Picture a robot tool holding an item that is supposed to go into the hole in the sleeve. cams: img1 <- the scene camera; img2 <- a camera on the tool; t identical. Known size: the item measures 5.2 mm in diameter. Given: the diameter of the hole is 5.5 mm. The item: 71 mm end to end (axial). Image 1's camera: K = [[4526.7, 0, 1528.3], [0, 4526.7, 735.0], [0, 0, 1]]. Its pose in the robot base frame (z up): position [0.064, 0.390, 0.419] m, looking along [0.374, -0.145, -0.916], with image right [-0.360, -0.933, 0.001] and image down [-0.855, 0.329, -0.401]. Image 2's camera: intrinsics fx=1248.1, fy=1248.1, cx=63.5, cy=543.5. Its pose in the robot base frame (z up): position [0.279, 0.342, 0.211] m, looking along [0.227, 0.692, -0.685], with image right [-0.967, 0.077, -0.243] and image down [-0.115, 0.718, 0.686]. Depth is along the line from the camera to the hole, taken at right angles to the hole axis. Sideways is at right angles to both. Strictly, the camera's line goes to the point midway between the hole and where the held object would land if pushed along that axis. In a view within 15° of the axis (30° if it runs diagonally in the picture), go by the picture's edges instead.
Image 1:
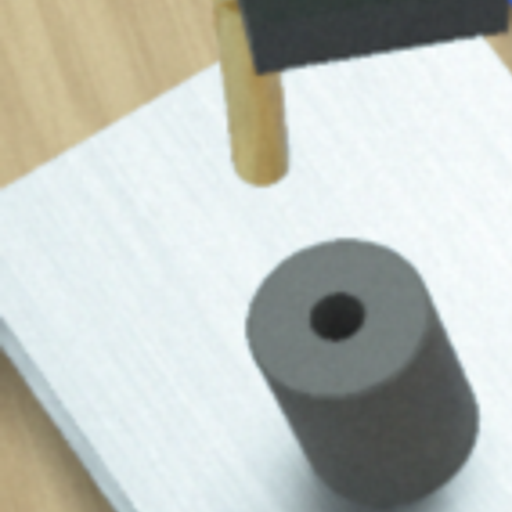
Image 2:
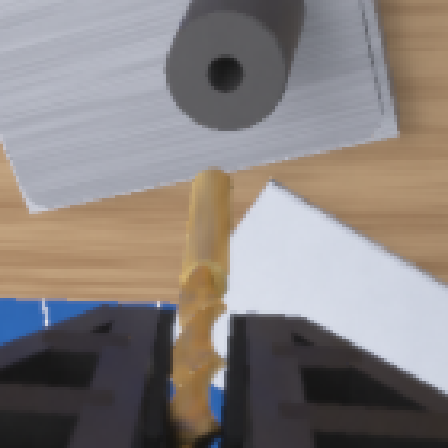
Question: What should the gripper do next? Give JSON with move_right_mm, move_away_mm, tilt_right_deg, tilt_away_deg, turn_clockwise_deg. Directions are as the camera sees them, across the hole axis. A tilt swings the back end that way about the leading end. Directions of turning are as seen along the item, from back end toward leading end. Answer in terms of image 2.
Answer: {"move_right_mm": -3.3, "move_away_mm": 1.5, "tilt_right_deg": -4, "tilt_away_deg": 12, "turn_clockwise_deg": 0}
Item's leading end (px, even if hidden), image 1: [261, 164]
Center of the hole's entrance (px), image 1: [337, 317]
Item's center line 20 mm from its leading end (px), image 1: [250, 59]
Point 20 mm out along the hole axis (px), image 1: [286, 212]
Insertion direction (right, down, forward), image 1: [0.00, 0.40, 0.92]
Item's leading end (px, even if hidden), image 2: [212, 186]
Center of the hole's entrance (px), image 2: [225, 74]
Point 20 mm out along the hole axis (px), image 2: [202, 137]
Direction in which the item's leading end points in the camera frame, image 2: [0.12, -0.56, 0.82]
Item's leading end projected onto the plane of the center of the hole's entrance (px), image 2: [250, 72]
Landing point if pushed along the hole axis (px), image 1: [351, 346]
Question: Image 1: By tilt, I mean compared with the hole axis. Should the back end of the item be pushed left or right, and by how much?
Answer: Left, 9°
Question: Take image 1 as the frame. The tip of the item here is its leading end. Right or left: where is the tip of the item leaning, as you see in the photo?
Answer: left
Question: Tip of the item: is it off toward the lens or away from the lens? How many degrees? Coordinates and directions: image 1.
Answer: Away from the lens, 9°
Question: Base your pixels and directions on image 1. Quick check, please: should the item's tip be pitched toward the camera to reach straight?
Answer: Yes
